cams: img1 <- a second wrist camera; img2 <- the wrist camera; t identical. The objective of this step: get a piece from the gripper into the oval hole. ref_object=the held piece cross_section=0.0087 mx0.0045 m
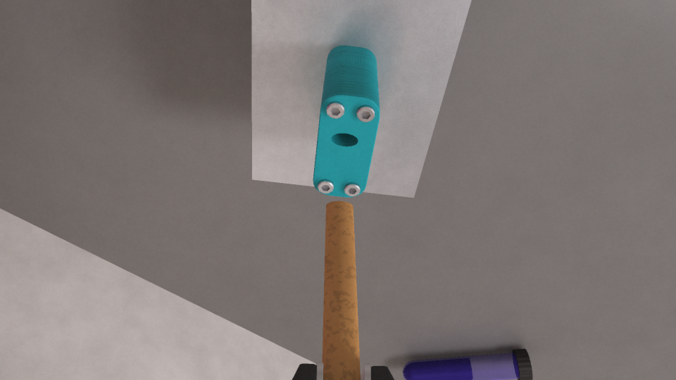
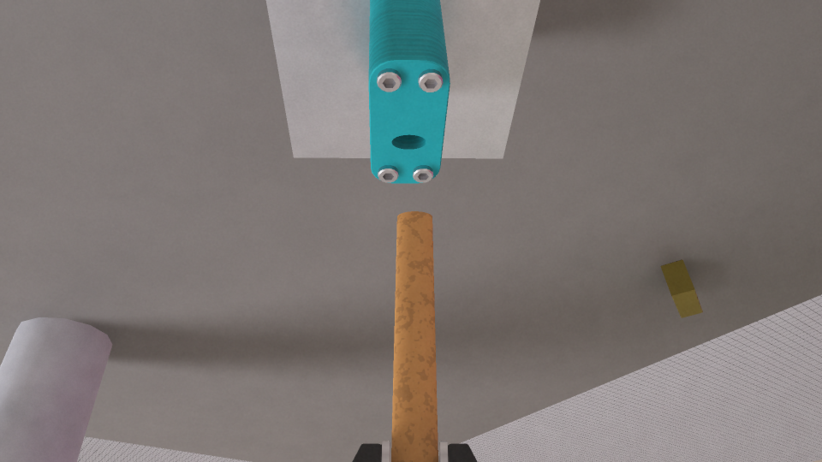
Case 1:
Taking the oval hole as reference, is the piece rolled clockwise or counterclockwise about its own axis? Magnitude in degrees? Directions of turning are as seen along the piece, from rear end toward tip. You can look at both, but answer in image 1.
3° counterclockwise
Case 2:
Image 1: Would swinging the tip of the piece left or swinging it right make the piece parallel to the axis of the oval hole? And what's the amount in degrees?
2° right
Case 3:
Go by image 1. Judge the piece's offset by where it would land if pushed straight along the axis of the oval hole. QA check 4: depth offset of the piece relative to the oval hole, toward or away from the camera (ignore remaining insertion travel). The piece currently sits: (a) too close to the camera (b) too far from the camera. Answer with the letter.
b
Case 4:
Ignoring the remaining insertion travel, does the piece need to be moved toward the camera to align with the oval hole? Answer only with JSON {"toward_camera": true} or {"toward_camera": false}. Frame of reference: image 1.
{"toward_camera": true}
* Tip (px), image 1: (339, 206)
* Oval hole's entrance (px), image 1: (344, 139)
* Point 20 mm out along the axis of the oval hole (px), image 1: (343, 173)
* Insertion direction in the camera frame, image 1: [0.03, -0.63, 0.77]
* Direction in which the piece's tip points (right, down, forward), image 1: [-0.01, -0.63, 0.77]
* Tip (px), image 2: (414, 217)
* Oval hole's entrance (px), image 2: (409, 142)
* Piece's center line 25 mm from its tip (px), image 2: (414, 305)
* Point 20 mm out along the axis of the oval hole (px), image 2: (411, 194)
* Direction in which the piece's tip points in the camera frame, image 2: [0.00, -0.79, 0.61]
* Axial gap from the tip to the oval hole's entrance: 31.4 mm
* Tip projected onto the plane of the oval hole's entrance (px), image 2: (410, 130)
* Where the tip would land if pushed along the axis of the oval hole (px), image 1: (342, 150)
